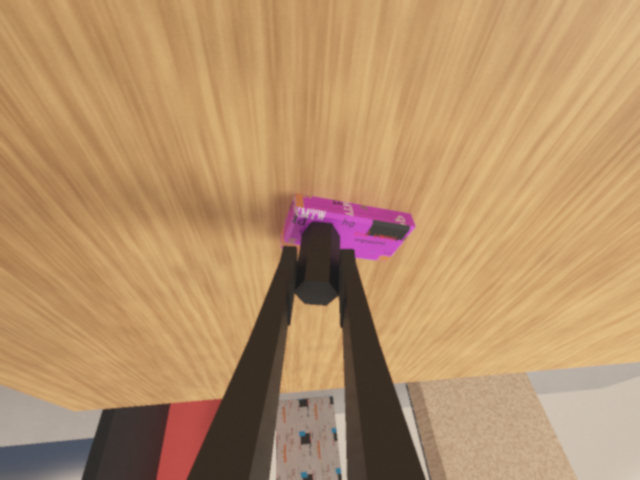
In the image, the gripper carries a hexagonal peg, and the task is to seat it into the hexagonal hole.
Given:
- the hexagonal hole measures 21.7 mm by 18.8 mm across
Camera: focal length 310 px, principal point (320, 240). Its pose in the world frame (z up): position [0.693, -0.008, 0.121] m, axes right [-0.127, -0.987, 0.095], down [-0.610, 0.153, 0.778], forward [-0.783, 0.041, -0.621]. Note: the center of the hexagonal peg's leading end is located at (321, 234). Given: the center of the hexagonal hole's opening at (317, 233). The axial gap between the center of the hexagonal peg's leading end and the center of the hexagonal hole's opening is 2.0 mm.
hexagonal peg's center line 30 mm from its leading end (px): (317, 278)
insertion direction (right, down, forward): [-0.09, -0.78, 0.62]
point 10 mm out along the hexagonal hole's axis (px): (319, 247)
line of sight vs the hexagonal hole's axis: 50.3°
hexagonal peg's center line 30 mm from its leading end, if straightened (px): (327, 282)
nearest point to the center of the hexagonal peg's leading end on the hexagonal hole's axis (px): (318, 236)
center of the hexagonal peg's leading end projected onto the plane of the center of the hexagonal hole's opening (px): (320, 231)

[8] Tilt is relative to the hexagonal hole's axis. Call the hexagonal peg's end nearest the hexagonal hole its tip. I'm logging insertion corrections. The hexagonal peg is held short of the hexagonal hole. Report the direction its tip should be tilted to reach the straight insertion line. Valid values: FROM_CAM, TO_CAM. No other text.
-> TO_CAM

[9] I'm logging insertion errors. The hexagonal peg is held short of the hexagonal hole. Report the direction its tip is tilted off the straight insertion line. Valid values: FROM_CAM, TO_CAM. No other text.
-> FROM_CAM

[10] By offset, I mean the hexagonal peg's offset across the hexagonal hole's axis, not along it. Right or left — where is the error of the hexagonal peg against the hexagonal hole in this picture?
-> Right

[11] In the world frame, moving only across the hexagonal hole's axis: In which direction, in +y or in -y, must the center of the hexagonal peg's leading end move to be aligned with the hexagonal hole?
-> +y

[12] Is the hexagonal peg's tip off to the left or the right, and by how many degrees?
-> The right, 8.4°

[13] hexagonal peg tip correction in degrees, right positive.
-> -8.4

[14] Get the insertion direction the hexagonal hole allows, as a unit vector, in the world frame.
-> [0.00, 0.00, -1.00]

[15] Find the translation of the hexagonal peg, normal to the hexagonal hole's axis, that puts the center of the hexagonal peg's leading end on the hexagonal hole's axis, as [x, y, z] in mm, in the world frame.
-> [-0.7, 1.8, 0.0]

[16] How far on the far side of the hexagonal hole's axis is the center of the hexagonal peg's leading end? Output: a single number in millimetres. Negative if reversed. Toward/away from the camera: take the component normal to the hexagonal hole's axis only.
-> -0.8

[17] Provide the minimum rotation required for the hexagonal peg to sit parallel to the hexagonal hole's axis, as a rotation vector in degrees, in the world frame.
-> [8, -8, 0]

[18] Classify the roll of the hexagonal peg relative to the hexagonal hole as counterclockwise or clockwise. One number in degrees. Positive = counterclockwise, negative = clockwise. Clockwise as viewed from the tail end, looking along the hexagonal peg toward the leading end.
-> 16.0
